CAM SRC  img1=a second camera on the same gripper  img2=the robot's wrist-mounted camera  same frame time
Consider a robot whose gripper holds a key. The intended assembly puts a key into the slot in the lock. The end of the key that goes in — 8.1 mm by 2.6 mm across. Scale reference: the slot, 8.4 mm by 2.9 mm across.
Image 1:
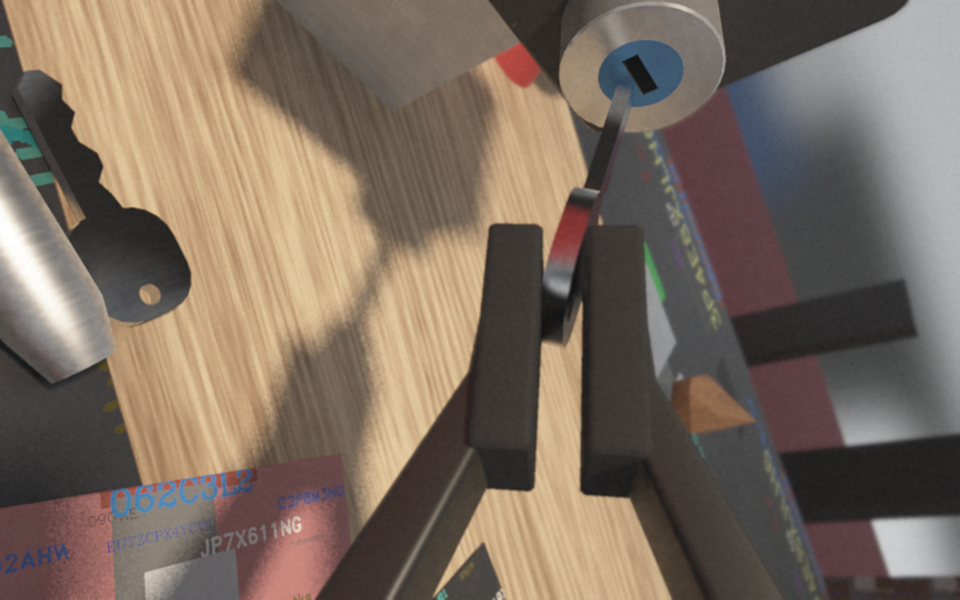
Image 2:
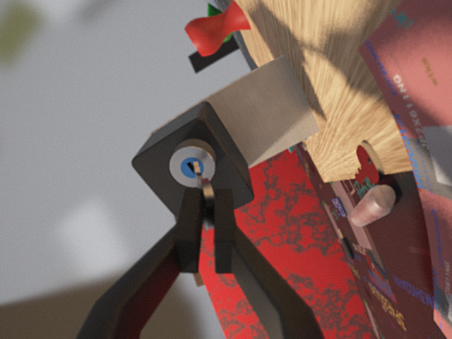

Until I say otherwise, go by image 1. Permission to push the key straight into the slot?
Not yet. Tilt the key's tail end 13° to the right, pivoting on its leading end. Turn it 31° anticlockwise, as seen from its tail end. Move the key 0.0024 m to the right and 0.0021 m toward the viewer. Then slide it straight in.

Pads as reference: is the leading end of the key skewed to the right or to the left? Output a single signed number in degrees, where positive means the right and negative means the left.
+14
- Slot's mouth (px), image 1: (640, 75)
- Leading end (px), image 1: (626, 92)
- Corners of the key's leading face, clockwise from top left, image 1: (619, 85), (634, 87), (633, 98), (618, 96)
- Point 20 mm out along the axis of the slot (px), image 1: (644, 164)
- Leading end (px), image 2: (195, 165)
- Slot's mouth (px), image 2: (192, 168)
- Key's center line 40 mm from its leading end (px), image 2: (207, 207)
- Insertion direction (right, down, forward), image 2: [-0.02, -0.48, 0.88]
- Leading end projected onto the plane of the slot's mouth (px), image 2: (195, 164)
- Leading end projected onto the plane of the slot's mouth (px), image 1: (626, 86)

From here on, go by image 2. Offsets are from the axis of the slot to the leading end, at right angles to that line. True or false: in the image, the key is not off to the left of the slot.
True
